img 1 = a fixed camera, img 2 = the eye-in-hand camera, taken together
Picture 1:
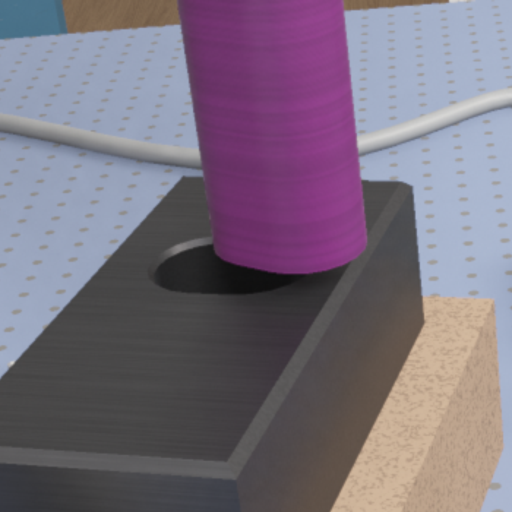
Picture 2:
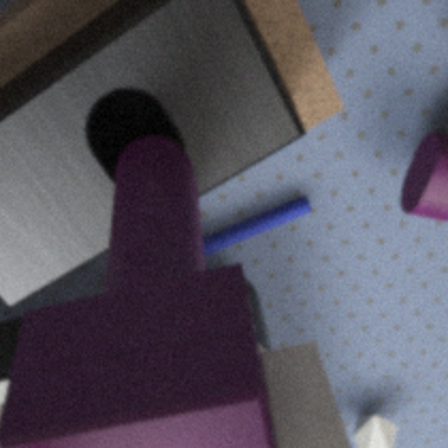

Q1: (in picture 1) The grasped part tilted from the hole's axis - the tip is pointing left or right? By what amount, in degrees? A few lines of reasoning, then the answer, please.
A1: Tip at (290, 243)
30 mm back along its center line: (269, 79)
If it were straight, that would be at (269, 79)
The difference has a component of 0.5 px right
At about 6.04 px/mm, that's 0.5 / 6.04 = 0.1 mm
Its tail end leans asin(0.1 / 30) = 0° that way
Answer: 0°
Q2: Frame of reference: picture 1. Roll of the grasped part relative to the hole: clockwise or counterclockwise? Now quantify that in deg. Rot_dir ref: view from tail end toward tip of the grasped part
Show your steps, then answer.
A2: Across its tip, its midline runs from (227, 230) to (355, 257)
Matched to the hole, that would run from (215, 240) to (366, 246)
So it's rolled about 18° clockwise
Answer: Clockwise, 18°
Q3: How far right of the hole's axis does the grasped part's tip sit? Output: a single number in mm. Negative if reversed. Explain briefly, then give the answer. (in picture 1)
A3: Tip at (290, 243), hole at (232, 264)
Gap along the axis ≈ 4.6 mm
Pushed straight in, it lands at (293, 267)
Its miss has a component of 60.1 px right
Scale that way ≈ 5.67 px/mm
Offset = 60.1 / 5.67 = 10.6 mm
Answer: 10.6
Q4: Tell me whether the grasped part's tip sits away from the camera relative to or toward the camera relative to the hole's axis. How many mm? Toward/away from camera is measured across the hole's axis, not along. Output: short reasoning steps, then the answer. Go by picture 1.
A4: Picture 1: tip at (290, 243), hole at (232, 264)
Picture 2: tip at (157, 187), hole at (136, 144)
Let g be the gap along the axis, d the offset away from picture 1's camera, and s the offset to the right in picture 1
s ≈ 10.6 mm
In picture 1 it looks 2.1 mm out along the axis: 0.91 g + 0.42 d - 0.01 s = 2.1
In picture 2 it looks 10.5 mm out along the axis: 0.37 g - 0.8 d + 0.48 s = 10.5
Solving: g = 4.6 mm, d = -4.7 mm
Answer: Toward, 4.7 mm
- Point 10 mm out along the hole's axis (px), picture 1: (224, 212)
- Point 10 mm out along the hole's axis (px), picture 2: (135, 159)
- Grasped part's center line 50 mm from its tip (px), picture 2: (158, 284)
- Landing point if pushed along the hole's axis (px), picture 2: (157, 179)
